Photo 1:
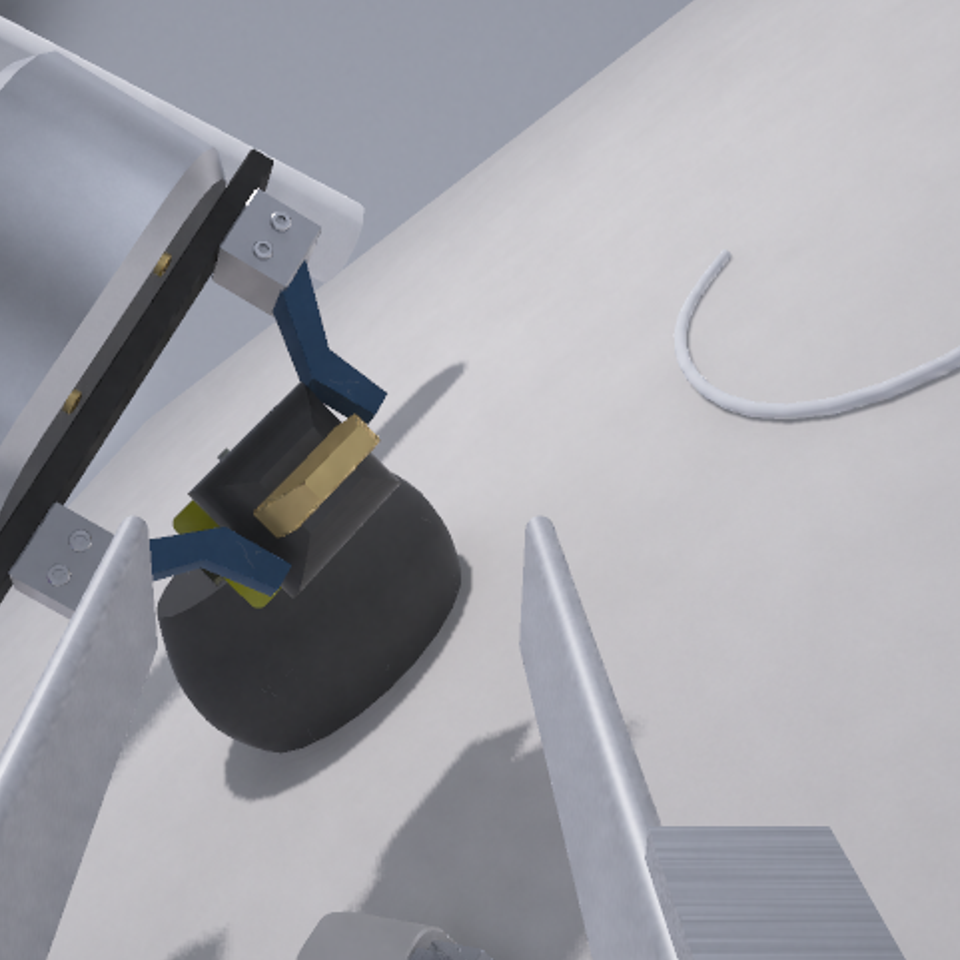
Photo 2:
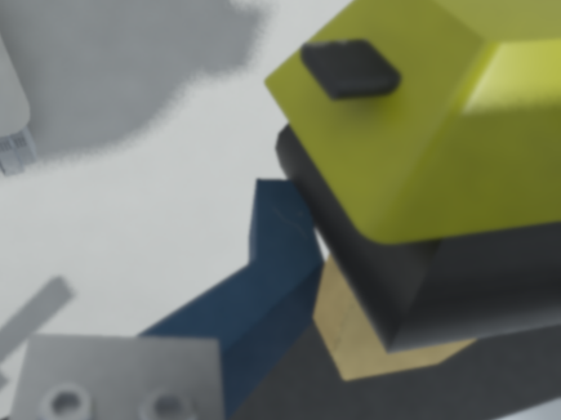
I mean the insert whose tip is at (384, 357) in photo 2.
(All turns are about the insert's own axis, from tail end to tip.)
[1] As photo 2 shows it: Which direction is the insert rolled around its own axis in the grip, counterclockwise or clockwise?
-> Counterclockwise
